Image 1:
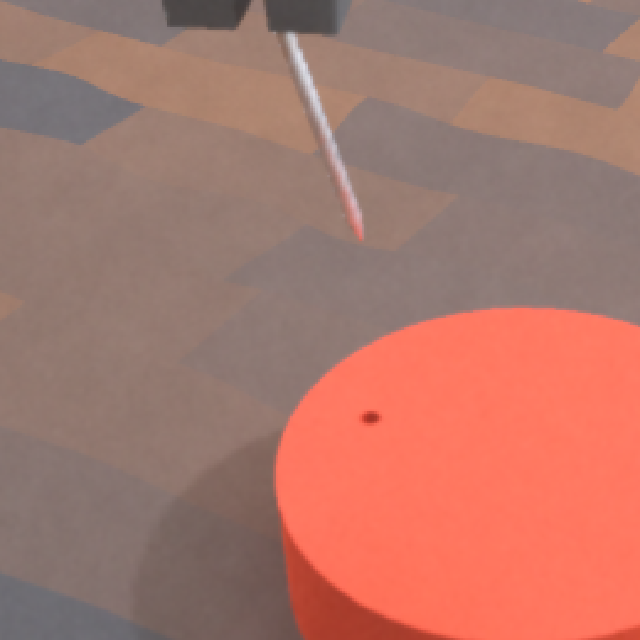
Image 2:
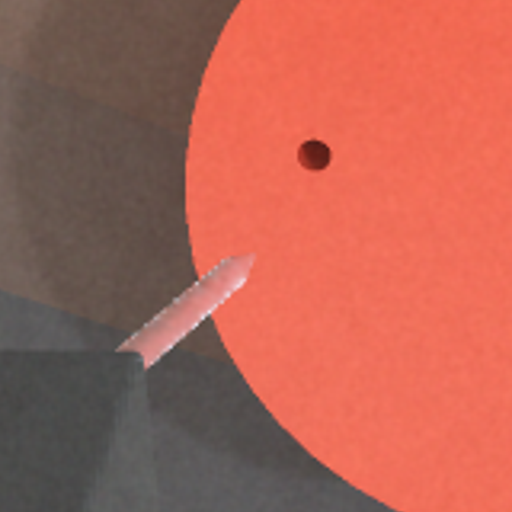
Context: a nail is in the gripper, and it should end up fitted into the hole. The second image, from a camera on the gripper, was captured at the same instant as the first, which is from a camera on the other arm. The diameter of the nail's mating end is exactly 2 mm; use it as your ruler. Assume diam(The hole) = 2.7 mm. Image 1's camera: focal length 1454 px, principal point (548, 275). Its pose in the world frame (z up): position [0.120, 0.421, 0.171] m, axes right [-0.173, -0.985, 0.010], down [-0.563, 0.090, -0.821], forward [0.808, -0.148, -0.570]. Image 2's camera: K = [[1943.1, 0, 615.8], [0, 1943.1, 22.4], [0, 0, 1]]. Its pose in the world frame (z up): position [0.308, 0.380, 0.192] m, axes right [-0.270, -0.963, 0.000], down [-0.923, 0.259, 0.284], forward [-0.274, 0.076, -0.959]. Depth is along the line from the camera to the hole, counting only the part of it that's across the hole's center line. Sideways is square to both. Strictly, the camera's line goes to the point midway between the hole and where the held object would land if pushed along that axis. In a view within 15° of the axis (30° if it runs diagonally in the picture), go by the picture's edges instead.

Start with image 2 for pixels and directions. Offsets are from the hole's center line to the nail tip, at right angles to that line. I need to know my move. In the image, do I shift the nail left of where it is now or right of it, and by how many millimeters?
Right of it, 1.1 mm

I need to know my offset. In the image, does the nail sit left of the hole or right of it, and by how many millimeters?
Left of it, 1.1 mm

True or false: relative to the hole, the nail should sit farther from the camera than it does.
True

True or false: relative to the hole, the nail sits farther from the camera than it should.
False

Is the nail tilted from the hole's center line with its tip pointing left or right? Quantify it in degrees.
14° right

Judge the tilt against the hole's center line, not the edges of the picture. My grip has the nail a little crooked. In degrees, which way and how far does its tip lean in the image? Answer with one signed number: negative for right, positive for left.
-14°
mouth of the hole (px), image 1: (370, 417)
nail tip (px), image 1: (361, 240)
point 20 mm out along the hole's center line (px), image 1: (360, 290)
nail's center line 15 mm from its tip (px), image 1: (321, 130)
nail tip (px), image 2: (253, 254)
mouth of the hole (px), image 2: (314, 155)
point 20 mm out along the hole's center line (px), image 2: (270, 258)
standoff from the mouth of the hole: 25.4 mm
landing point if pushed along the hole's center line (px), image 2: (312, 123)
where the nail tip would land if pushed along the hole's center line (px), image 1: (374, 404)

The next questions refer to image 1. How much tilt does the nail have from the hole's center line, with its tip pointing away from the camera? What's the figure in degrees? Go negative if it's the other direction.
-5
